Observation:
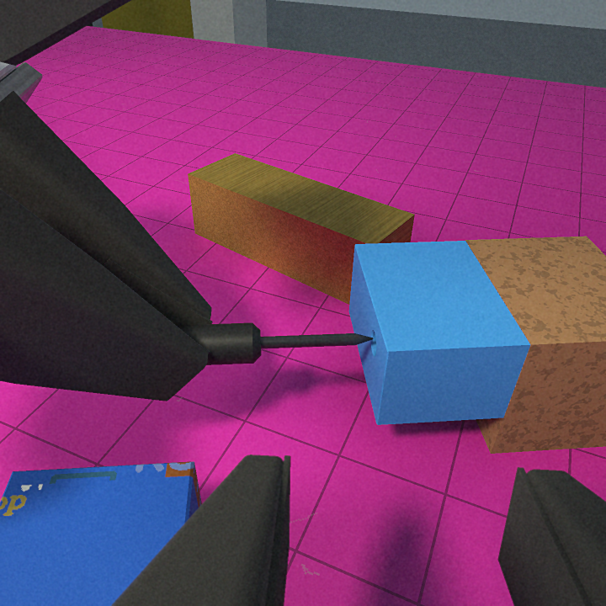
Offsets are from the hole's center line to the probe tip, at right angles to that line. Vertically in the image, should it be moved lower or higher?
Lower
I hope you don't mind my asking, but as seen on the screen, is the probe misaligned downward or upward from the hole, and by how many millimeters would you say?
Upward, 1.2 mm
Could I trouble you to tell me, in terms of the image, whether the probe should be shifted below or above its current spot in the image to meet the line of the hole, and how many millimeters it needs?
Below, 1.2 mm
